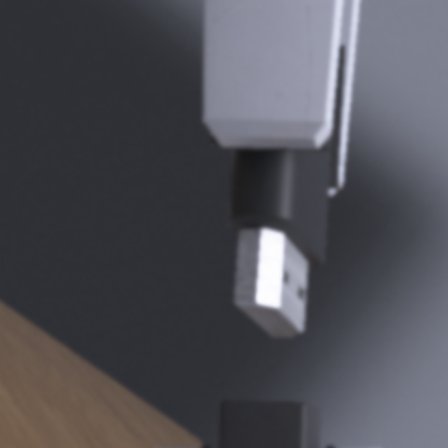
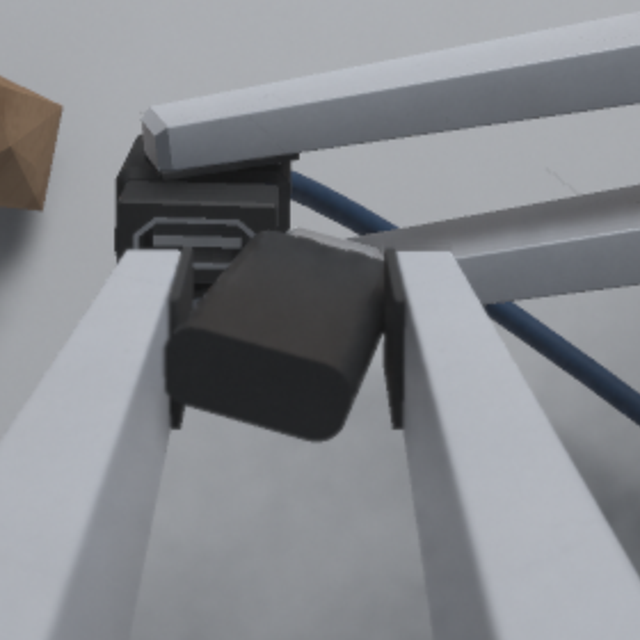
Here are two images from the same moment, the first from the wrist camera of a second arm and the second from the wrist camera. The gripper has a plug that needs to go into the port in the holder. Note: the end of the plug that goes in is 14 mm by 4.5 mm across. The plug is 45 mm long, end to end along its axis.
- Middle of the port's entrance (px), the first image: (273, 403)
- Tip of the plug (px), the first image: (272, 321)
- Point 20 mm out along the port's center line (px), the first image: (278, 249)
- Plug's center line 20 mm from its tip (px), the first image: (282, 159)
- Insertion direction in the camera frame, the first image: [-0.03, 1.00, -0.04]
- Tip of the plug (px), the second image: (333, 254)
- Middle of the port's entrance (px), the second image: (196, 243)
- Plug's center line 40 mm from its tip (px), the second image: (264, 367)
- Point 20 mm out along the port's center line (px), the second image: (184, 292)
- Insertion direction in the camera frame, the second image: [0.00, -0.21, 0.98]
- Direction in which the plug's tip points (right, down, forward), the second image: [0.19, -0.20, 0.96]
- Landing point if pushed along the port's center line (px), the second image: (332, 233)
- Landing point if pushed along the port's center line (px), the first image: (270, 399)

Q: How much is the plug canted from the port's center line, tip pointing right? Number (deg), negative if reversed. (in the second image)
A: 11

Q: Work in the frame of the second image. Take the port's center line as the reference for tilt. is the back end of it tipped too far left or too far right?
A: left

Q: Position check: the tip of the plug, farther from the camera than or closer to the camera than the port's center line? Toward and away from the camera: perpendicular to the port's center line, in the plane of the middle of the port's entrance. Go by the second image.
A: Closer

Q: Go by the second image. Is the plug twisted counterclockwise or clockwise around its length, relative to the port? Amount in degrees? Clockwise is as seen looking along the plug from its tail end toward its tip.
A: Clockwise, 11 degrees

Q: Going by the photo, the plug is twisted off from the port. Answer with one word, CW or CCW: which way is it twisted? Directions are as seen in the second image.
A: CW
